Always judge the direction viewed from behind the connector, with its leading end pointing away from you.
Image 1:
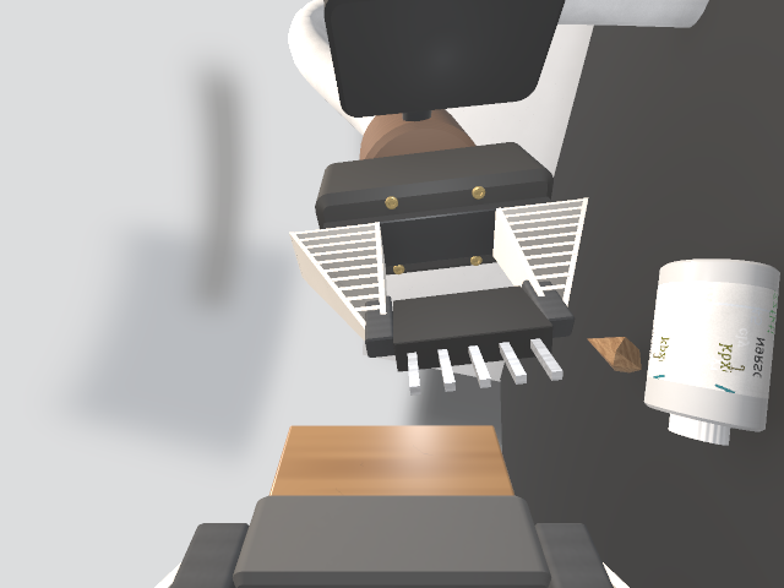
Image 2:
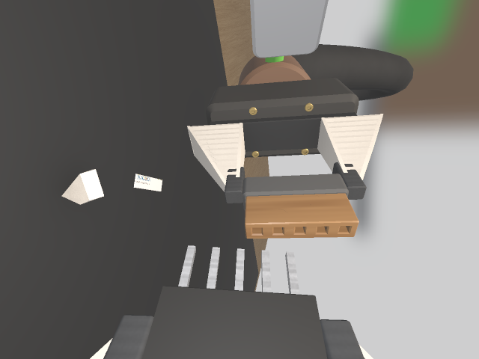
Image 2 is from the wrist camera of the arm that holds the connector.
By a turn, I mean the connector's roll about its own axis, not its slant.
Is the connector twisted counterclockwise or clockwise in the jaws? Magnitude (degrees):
1.2° clockwise
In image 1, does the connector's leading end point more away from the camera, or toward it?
toward
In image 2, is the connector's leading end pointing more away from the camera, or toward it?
away
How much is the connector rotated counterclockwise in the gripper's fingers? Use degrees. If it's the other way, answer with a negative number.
-1.2
